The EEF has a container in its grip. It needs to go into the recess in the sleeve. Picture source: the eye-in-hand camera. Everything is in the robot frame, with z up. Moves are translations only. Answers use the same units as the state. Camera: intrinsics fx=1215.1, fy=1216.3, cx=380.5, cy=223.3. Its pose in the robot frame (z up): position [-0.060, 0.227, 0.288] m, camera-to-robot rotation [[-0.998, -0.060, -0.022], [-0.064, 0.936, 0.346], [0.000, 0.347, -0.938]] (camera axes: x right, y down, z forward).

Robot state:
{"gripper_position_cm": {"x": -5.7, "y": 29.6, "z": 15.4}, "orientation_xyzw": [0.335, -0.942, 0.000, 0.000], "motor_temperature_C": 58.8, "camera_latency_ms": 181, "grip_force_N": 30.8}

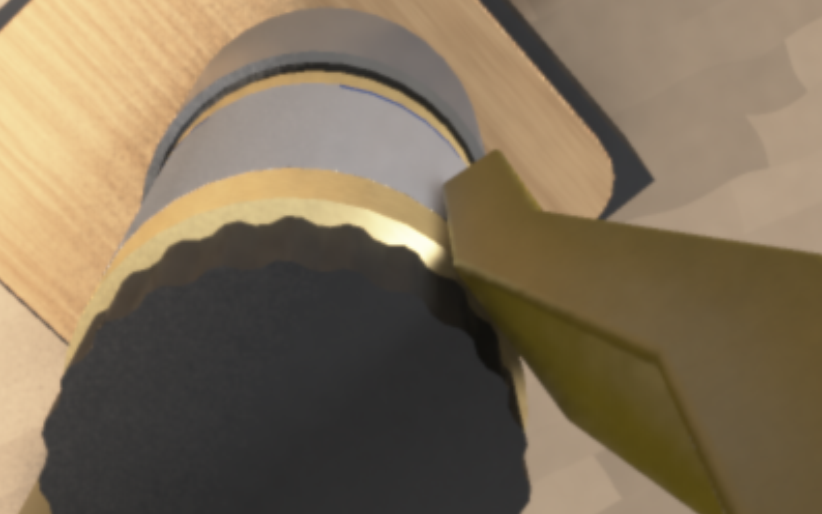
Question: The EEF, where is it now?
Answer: {"x": -5.7, "y": 29.6, "z": 15.4}

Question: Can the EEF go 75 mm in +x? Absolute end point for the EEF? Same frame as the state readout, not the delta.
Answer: {"x": 1.8, "y": 29.6, "z": 15.4}
